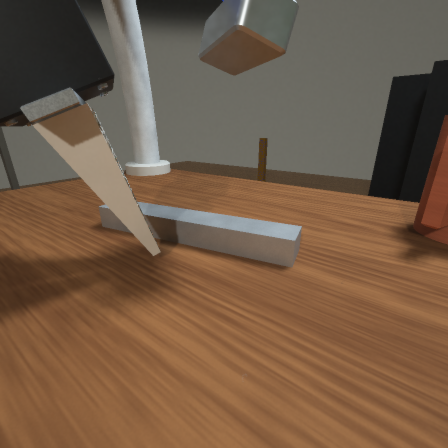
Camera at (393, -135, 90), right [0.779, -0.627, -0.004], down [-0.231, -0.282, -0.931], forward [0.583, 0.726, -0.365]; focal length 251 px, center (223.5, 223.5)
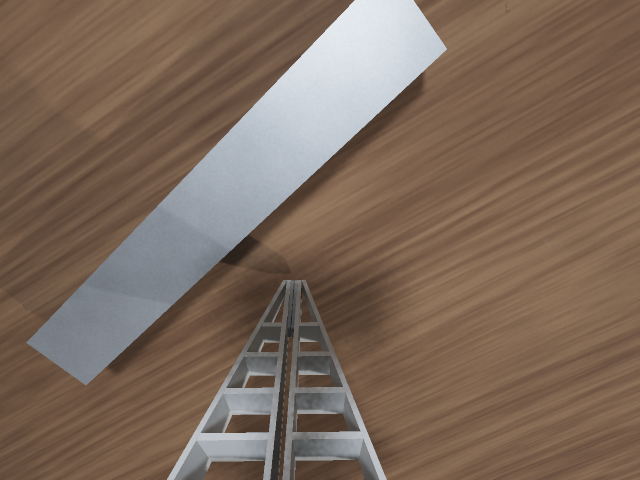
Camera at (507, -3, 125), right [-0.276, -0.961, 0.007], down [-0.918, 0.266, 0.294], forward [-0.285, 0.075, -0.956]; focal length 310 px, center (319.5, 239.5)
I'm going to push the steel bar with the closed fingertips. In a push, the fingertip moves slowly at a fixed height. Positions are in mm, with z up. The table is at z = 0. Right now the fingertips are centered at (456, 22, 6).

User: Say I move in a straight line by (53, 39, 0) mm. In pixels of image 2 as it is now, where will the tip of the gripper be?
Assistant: (154, 188)

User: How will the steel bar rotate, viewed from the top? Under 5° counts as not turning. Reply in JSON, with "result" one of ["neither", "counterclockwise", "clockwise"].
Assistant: {"result": "clockwise"}
